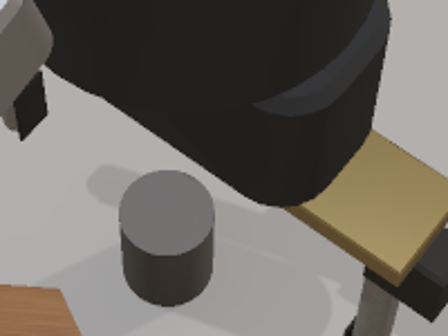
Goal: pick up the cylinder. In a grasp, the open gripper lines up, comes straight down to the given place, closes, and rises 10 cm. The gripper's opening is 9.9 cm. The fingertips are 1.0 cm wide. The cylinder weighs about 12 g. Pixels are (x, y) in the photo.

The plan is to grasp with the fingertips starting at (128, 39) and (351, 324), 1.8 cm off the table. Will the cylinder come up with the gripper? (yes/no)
no
